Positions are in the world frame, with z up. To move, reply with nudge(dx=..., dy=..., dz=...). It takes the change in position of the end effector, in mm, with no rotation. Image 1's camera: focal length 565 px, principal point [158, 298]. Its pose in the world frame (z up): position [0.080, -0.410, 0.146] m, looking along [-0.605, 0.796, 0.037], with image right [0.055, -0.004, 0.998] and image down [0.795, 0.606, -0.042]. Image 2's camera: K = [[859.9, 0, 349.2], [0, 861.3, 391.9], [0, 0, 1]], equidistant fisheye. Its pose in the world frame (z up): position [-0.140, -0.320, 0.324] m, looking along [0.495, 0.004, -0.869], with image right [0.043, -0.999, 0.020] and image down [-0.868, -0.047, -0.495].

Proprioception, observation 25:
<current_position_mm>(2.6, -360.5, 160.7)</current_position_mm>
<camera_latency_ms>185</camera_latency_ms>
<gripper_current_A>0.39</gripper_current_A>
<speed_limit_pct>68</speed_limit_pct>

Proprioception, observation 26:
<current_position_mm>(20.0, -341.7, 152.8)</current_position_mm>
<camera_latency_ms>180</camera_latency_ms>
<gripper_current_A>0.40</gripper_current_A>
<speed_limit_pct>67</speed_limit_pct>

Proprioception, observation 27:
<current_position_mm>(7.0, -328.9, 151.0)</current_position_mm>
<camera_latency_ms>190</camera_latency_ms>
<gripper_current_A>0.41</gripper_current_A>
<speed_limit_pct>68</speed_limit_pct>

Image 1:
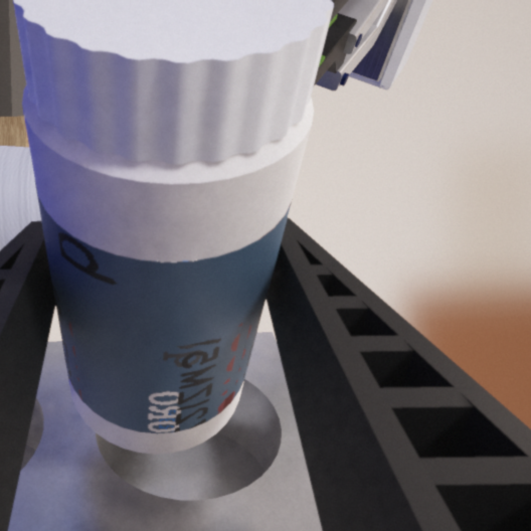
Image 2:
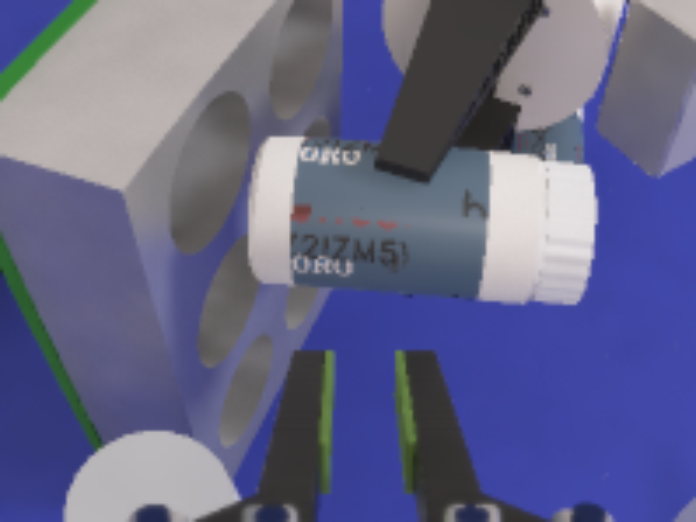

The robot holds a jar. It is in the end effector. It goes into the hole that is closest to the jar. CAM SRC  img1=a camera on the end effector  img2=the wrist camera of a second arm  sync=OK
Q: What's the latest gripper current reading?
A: 0.41 A

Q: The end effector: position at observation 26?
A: (20.0, -341.7, 152.8)
